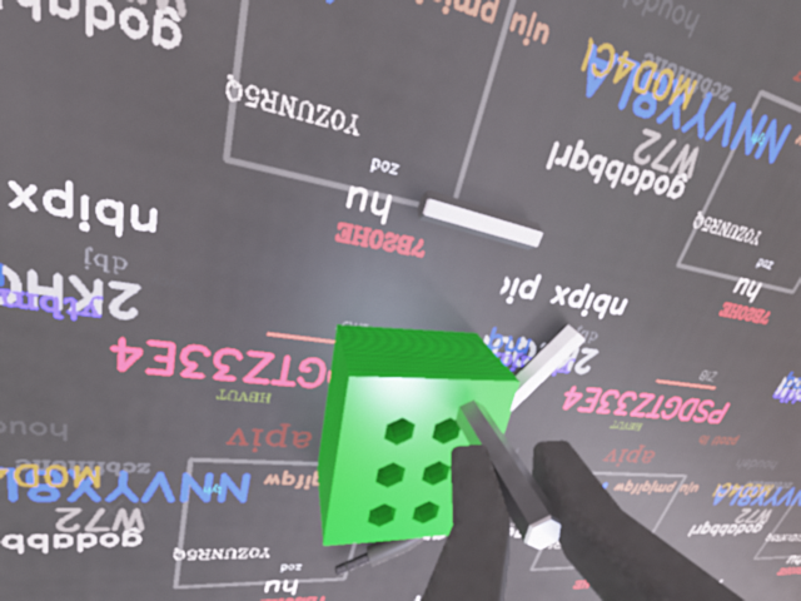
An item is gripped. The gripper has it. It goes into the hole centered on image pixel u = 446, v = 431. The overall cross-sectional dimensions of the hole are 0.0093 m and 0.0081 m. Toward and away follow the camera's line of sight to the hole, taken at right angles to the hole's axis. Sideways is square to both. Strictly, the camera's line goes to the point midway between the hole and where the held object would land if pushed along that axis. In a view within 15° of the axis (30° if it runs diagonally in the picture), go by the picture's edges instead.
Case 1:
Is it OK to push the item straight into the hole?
No. Shift the item 8 mm left and 4 mm farther from the camera. Then slide it straight in.

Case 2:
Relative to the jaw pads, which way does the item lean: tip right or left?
left

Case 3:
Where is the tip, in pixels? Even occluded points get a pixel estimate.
(469,411)

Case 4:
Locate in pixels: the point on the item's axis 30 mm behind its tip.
(524,500)

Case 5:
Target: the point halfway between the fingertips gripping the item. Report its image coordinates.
(510,466)

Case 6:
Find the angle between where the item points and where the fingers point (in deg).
14°

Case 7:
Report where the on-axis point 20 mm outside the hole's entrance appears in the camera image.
(474,486)

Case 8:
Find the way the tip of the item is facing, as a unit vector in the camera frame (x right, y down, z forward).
[-0.23, -0.38, 0.90]

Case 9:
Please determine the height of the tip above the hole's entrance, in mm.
2 mm

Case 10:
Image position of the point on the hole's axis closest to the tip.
(449,436)

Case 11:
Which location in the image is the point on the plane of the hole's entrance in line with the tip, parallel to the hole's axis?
(465,406)
